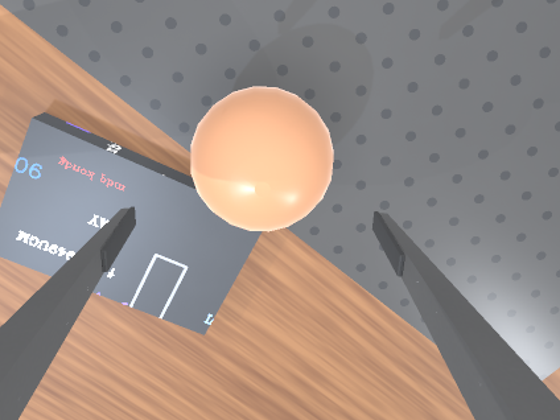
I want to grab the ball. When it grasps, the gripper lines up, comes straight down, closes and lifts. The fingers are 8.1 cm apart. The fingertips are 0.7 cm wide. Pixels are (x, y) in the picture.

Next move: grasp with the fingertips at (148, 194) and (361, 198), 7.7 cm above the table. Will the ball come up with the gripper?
No.
